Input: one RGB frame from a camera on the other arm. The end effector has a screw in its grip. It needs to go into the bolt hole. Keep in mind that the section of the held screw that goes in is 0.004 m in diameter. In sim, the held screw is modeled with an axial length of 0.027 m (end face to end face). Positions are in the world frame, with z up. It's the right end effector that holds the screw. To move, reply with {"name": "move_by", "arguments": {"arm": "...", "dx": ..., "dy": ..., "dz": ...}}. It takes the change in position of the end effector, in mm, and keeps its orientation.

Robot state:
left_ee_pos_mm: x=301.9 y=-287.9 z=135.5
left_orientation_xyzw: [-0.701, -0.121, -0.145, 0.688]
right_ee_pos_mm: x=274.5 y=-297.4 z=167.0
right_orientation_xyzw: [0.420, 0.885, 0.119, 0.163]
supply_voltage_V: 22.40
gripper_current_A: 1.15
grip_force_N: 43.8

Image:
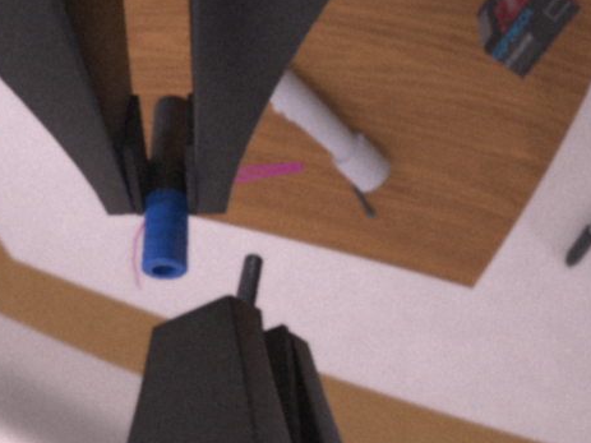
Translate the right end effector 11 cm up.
{"name": "move_by", "arguments": {"arm": "right", "dx": 0.0, "dy": 0.0, "dz": 110.0}}
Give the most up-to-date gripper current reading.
1.15 A
